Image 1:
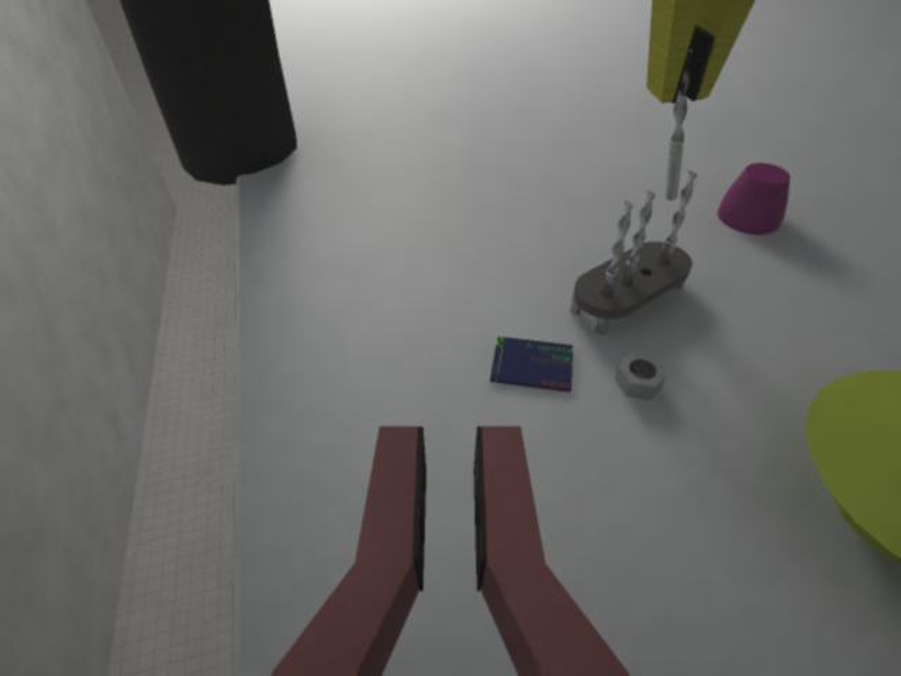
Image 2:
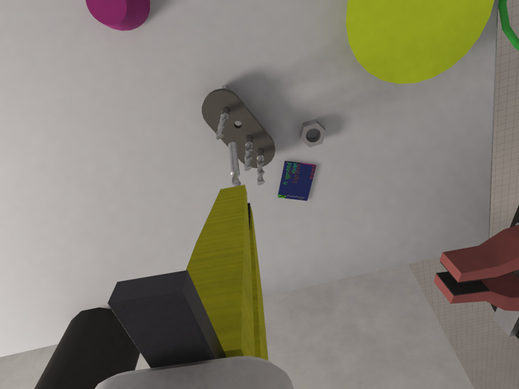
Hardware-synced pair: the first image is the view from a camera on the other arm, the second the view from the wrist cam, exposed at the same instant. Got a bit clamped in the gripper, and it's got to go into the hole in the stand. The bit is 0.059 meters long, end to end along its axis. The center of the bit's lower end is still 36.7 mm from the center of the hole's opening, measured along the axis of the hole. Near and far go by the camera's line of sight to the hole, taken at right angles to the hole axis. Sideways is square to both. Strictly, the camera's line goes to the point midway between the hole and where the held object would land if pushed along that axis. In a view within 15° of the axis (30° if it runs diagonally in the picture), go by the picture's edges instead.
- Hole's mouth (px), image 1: (645, 272)
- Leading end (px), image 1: (671, 197)
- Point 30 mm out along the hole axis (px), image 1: (663, 214)
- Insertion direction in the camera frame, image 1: [0.02, 0.71, 0.71]
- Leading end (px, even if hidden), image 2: (232, 144)
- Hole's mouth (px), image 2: (237, 124)
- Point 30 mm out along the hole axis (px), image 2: (235, 143)
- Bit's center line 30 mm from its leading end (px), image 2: (235, 179)
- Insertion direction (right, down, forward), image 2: [-0.01, -0.53, 0.85]
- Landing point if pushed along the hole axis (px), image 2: (235, 122)
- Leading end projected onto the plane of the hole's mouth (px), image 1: (649, 270)
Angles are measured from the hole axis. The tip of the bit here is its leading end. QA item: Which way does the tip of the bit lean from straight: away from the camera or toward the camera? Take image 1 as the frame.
The tip leans 10° away from the camera.
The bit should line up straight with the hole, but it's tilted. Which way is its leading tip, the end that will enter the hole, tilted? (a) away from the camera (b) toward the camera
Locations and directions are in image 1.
a
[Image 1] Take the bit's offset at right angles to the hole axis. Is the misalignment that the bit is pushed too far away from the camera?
Yes
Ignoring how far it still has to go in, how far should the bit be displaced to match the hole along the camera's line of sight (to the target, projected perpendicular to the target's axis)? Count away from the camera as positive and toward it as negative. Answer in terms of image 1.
-2 mm
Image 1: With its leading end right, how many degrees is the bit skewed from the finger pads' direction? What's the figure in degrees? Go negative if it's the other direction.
13
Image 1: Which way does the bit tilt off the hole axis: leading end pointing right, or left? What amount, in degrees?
Right, 9 deg
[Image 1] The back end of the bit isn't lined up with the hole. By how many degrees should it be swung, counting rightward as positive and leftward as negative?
+9°
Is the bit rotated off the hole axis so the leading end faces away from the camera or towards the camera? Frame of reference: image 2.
Towards
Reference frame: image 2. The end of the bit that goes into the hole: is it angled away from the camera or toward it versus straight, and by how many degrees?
Toward the camera, 11°
